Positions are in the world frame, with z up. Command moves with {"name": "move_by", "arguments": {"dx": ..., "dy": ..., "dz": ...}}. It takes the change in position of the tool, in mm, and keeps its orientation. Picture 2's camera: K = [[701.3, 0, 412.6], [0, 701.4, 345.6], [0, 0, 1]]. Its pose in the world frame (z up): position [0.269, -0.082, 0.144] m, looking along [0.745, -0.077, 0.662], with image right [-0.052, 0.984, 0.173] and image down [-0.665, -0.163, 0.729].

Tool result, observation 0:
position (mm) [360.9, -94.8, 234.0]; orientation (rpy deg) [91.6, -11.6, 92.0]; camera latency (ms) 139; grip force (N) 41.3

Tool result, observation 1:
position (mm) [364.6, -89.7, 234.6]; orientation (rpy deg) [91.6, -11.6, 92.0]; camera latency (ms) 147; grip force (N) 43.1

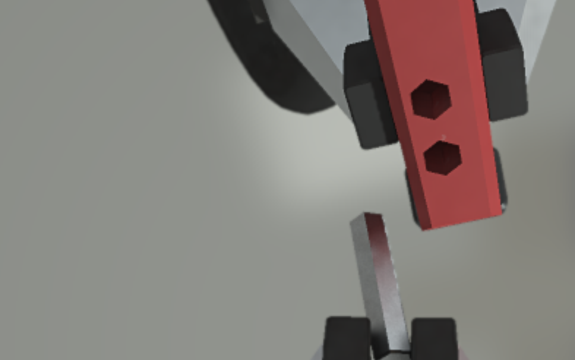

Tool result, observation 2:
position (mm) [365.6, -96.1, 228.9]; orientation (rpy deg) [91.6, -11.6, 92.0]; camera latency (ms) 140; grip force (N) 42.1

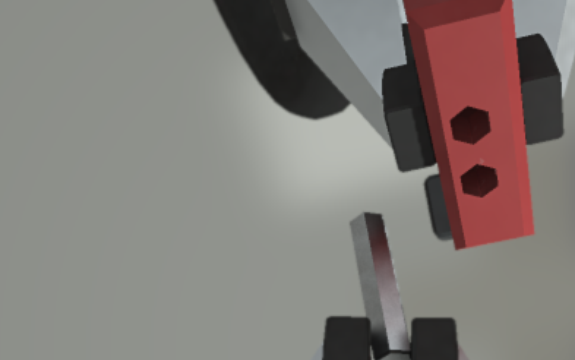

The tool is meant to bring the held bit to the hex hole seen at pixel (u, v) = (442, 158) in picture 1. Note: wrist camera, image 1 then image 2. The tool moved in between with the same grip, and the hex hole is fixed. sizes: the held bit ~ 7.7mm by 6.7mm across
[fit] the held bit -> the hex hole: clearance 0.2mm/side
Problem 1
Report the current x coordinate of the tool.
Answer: 365.6
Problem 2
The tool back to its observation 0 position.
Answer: {"name": "move_by", "arguments": {"dx": -4.7, "dy": 1.3, "dz": 5.1}}
